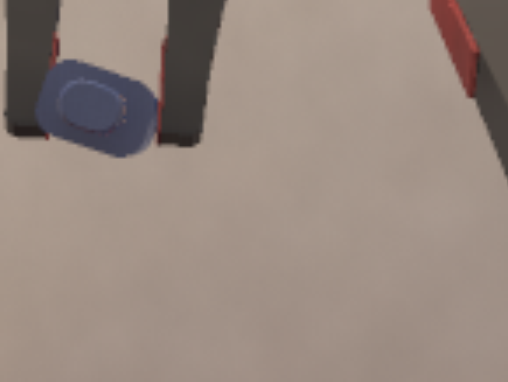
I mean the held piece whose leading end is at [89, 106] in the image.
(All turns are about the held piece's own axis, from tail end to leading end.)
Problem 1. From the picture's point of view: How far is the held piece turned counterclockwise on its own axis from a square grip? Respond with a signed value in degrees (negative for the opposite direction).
-15
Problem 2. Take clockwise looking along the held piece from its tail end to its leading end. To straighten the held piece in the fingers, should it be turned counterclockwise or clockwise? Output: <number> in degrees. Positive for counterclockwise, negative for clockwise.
-15
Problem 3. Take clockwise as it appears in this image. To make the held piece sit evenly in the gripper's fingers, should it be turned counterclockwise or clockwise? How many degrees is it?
counterclockwise, 15°
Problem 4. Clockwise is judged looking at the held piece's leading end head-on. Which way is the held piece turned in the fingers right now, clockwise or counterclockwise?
clockwise
